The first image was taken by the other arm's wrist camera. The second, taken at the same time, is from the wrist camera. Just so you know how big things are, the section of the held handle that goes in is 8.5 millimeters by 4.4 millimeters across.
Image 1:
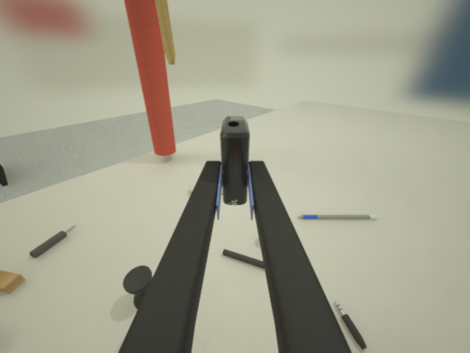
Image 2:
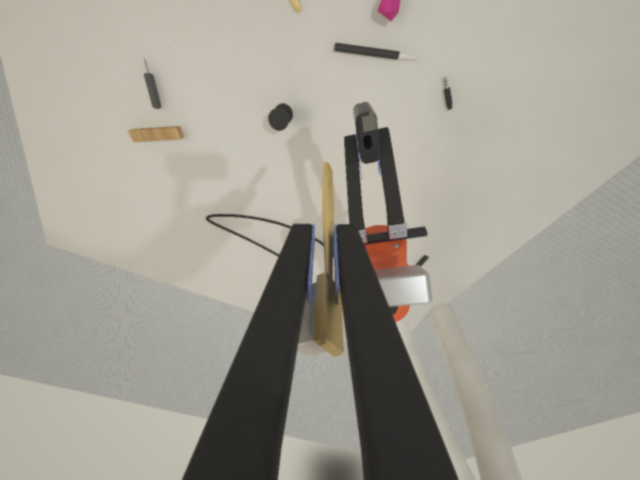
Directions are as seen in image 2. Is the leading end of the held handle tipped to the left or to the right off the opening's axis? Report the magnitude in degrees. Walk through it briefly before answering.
Leading end at [327, 165]
50 mm back along its center line: [328, 212]
If it were straight, that would be at [323, 202]
The difference has a component of 3.2 px to the right
At about 2.05 px/mm, that's 3.2 / 2.05 = 1.6 mm
Its tail end leans asin(1.6 / 50) = 2° that way, so its leading end points to the left
So: 2° left
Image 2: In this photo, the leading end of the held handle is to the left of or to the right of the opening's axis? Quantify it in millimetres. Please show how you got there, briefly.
Leading end at [327, 165], opening at [367, 142]
Gap along the axis ≈ 27.4 mm
Pushed straight in, it lands at [329, 151]
Its miss has a component of 39.2 px to the left
Scale that way ≈ 1.41 px/mm
Offset = 39.2 / 1.41 = 27.8 mm
So: 27.8 mm left
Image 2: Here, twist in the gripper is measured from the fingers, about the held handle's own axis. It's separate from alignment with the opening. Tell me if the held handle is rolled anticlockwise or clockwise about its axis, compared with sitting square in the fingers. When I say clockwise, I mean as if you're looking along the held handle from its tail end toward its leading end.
Anticlockwise
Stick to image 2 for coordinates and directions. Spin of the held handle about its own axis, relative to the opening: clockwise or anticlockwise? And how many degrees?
18° anticlockwise
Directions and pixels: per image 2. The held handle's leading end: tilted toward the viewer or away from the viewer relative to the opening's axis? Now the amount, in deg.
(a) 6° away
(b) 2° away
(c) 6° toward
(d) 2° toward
c
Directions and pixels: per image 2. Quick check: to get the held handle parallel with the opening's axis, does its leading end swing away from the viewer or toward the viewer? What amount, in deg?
6° away
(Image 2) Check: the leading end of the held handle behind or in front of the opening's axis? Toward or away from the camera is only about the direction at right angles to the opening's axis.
Behind
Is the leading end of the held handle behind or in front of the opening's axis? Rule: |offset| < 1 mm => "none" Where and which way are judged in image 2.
Behind
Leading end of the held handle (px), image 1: [171, 64]
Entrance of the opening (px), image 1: [233, 124]
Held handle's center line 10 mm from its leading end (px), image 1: [167, 36]
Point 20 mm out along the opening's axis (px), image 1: [233, 82]
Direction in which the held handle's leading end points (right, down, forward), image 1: [-0.02, 0.78, 0.63]
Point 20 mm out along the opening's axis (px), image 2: [370, 151]
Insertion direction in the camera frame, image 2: [0.07, -0.60, 0.80]
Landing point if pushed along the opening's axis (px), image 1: [181, 124]
